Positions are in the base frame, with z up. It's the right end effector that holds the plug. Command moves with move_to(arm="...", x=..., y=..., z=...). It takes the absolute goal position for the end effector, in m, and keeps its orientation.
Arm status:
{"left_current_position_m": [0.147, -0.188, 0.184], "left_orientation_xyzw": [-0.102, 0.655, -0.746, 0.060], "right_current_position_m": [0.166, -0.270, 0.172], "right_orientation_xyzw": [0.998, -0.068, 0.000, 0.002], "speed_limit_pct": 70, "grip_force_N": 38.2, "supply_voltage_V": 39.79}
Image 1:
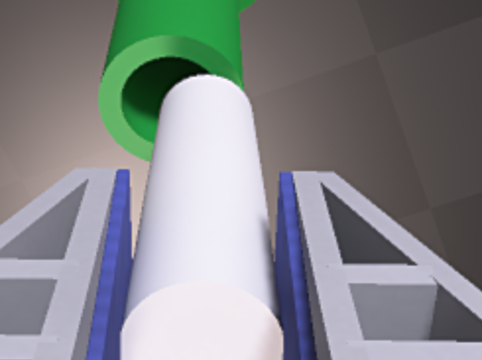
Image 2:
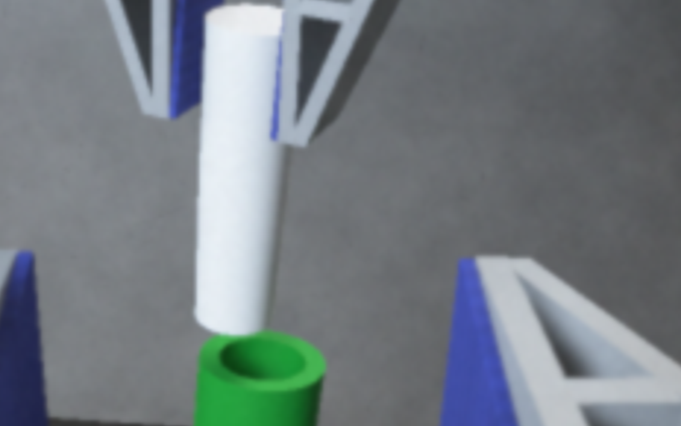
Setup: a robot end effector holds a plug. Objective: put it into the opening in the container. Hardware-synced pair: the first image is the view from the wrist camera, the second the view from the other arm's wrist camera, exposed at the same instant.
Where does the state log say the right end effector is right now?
[0.166, -0.270, 0.172]

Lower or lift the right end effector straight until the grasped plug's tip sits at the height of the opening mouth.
move_to(arm="right", x=0.166, y=-0.270, z=0.165)

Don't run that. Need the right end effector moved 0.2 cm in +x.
move_to(arm="right", x=0.168, y=-0.270, z=0.172)
